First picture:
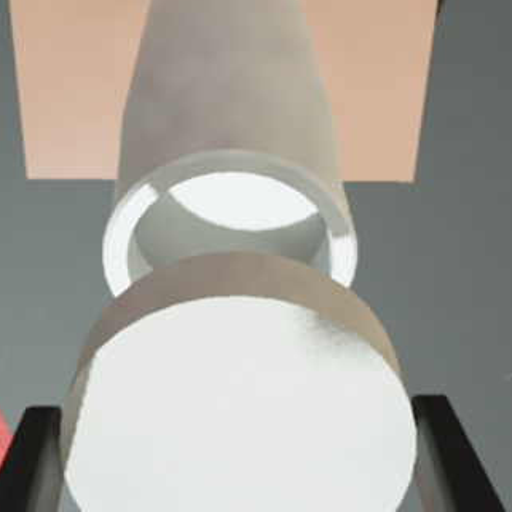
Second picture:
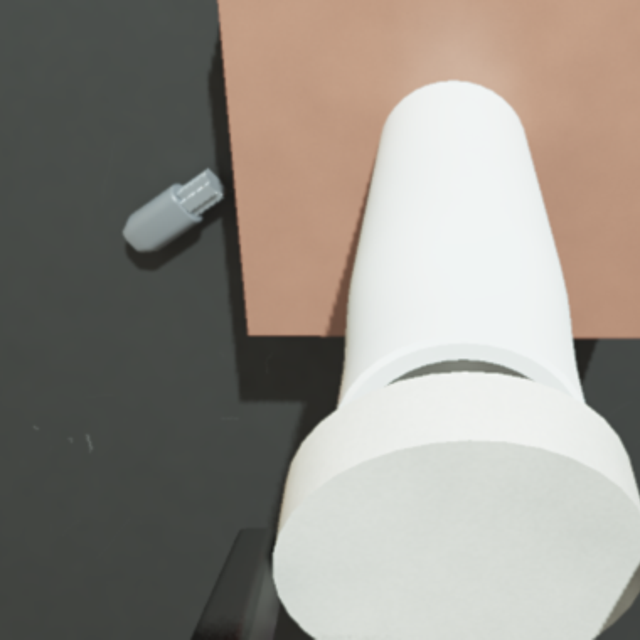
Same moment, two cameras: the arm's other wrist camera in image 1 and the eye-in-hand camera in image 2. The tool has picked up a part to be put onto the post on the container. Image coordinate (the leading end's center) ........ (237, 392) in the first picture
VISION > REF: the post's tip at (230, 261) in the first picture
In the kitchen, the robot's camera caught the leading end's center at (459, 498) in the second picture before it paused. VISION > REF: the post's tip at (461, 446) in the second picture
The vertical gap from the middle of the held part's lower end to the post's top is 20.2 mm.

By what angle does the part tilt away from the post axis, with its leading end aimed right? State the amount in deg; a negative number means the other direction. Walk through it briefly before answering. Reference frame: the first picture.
Leading end at (237, 392)
10 mm back along its center line: (237, 443)
If it were straight, that would be at (238, 449)
The difference has a component of 1.5 px left
At about 6.83 px/mm, that's 1.5 / 6.83 = 0.2 mm
Its rear end leans asin(0.2 / 10) = 1° that way, so its leading end points right
Answer: 1
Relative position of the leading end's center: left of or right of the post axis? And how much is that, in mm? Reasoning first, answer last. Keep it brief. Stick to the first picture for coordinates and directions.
Leading end at (237, 392), post at (230, 261)
Gap along the axis ≈ 20.2 mm
Pushed straight on, it lands at (234, 300)
Its miss has a component of 3.2 px right
Scale that way ≈ 5.49 px/mm
Offset = 3.2 / 5.49 = 0.6 mm
Answer: Right, 0.6 mm
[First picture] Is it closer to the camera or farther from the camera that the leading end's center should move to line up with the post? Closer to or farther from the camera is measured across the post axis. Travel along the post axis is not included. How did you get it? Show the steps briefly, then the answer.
The first picture: leading end at (237, 392), post at (230, 261)
The second picture: leading end at (459, 498), post at (461, 446)
Let g be the gap along the axis, d the offset away from the first picture's camera, and s the offset to the right in the first picture
s ≈ 0.6 mm
In the first picture it looks 19.9 mm out along the axis: 0.64 g + 0.77 d = 19.9
In the second picture it looks 7.2 mm out along the axis: 0.68 g - 0.73 d = 7.2
Solving: g = 20.3 mm, d = 9.0 mm
Answer: Closer
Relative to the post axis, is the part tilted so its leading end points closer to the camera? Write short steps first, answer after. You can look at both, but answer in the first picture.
If it were straight, the part would be seen about 49° from end-on
It's seen about 42° from end-on
Its rear end leans 49 - 42 = 7° closer to the camera, so its leading end points farther from the camera
Answer: No
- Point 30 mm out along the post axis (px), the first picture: (233, 403)
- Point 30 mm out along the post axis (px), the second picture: (466, 601)
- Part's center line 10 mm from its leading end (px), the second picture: (463, 562)
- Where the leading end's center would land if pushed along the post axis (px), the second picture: (457, 405)
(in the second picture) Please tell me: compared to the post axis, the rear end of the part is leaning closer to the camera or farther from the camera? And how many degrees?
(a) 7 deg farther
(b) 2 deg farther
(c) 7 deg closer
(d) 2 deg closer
a
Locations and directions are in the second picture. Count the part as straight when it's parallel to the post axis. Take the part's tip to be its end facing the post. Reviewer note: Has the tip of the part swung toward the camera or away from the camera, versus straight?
The tip has swung 7° toward the camera.
